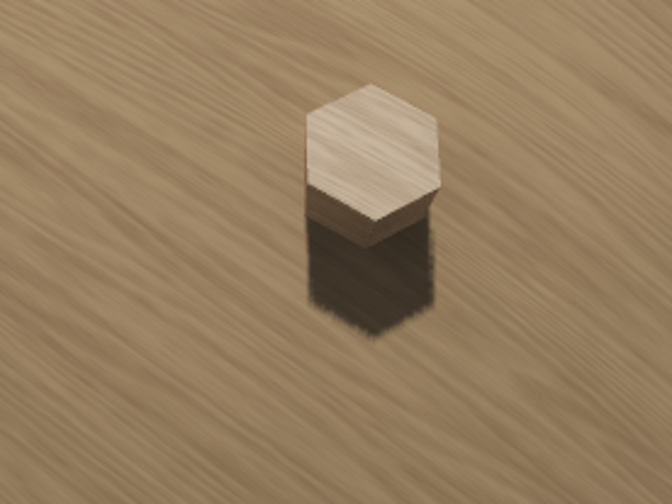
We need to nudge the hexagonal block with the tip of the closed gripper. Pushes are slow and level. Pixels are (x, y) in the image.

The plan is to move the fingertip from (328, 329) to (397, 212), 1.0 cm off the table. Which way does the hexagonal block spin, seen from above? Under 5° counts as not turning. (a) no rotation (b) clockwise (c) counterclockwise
c

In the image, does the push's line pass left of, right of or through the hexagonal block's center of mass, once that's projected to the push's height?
Right of it

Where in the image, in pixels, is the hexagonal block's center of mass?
(368, 167)

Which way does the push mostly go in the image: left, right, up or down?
up
